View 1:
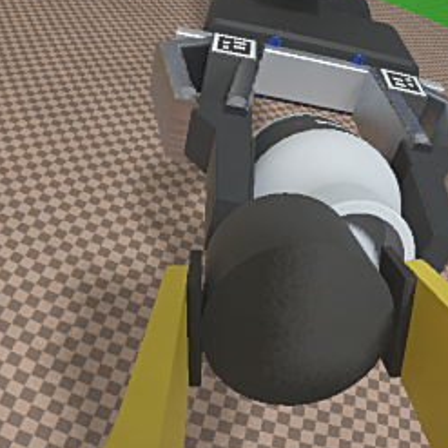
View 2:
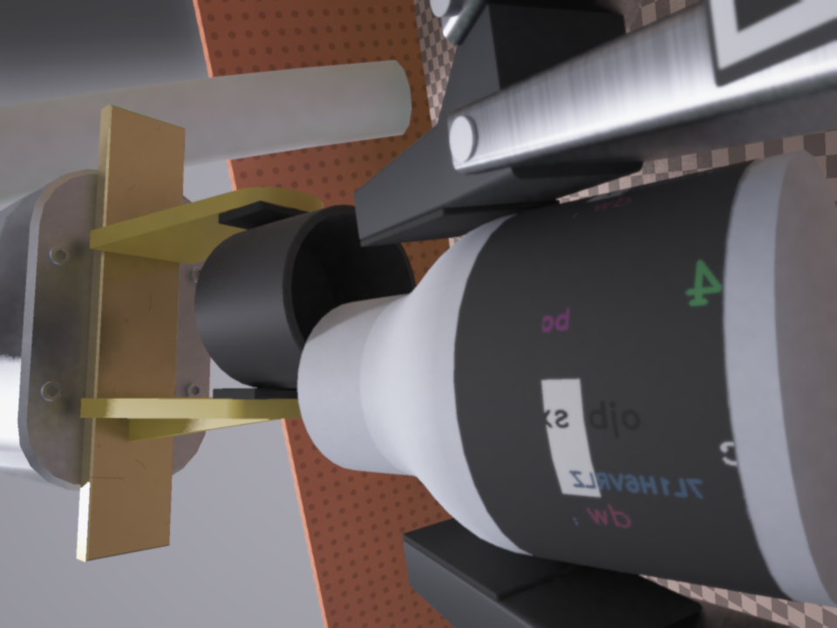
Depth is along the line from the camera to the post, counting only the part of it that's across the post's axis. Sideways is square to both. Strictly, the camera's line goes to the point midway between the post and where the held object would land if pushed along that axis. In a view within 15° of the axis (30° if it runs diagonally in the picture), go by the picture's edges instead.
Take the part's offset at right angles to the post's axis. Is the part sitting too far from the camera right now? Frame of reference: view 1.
No

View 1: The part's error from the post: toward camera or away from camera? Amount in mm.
Toward camera, 7.5 mm.

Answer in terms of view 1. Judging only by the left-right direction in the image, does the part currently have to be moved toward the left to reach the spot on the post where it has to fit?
No
